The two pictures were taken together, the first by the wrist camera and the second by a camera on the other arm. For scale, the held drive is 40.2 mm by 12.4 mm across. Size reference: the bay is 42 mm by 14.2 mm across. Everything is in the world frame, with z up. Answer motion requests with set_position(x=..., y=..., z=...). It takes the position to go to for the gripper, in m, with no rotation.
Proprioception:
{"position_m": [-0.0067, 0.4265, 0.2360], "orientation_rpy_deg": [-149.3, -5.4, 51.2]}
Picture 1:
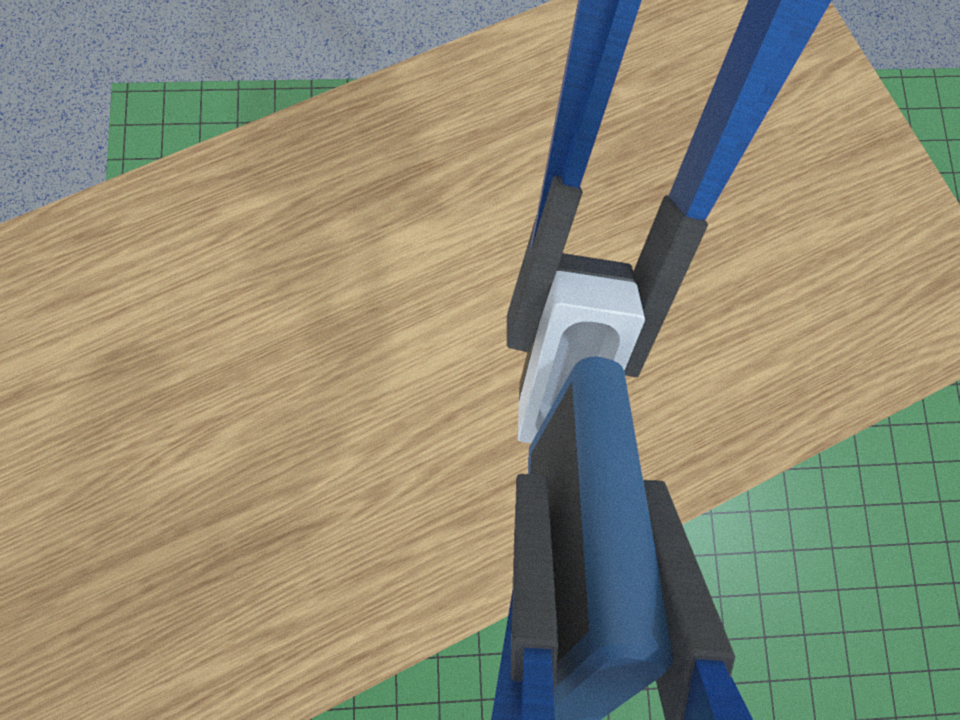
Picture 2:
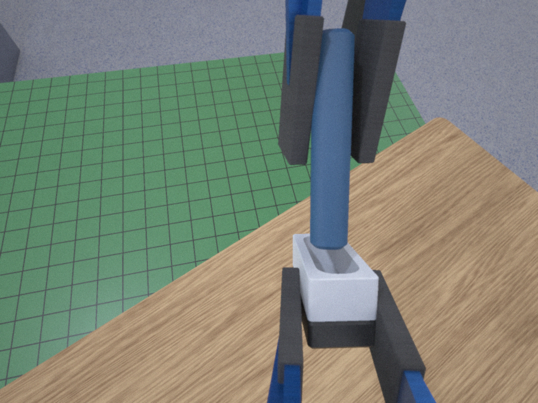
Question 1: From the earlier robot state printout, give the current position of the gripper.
[-0.0067, 0.4265, 0.2360]

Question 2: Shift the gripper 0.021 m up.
set_position(x=-0.0067, y=0.4265, z=0.2570)
